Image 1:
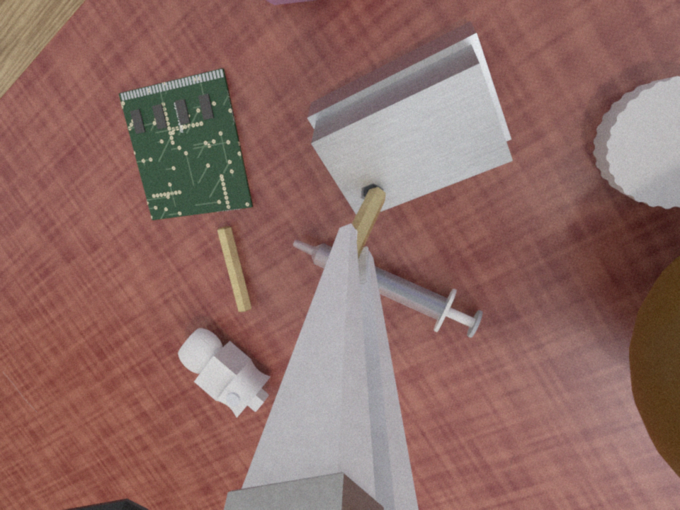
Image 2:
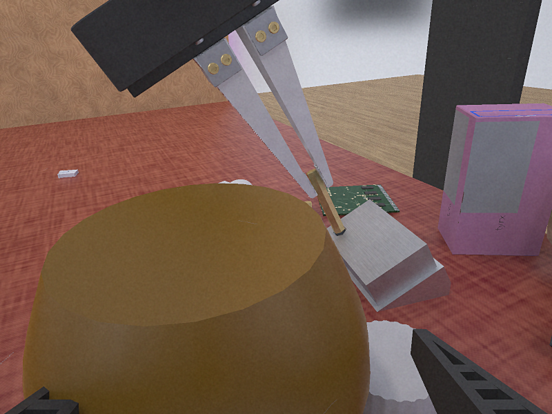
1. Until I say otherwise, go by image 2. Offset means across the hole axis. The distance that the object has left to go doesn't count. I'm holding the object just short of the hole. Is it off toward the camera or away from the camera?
It's off toward the camera.
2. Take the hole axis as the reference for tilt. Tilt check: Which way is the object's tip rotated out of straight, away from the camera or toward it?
The tip is rotated 15° toward the camera.
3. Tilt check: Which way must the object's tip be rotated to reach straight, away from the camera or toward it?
The tip must be rotated 15° away from the camera.
